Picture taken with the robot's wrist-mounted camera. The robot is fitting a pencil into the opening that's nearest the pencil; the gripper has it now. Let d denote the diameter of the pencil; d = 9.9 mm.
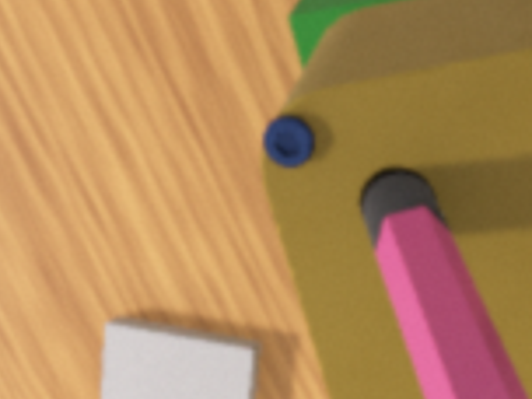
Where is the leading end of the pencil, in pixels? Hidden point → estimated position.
(398, 207)

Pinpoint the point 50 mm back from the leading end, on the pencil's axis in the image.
(462, 363)

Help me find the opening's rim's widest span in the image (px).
80 px

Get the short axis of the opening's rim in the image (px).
74 px

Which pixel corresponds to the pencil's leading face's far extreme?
(391, 234)

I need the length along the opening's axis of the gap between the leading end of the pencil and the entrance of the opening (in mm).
1.1 mm

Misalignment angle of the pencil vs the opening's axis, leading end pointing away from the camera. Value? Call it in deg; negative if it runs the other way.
+5

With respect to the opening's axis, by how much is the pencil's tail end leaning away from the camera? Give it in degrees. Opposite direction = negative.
-5

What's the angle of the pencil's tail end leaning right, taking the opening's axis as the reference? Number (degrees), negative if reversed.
+13

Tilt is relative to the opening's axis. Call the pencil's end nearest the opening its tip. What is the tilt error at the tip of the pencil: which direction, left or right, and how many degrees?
Left, 13°

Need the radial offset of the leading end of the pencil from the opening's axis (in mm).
0.2 mm
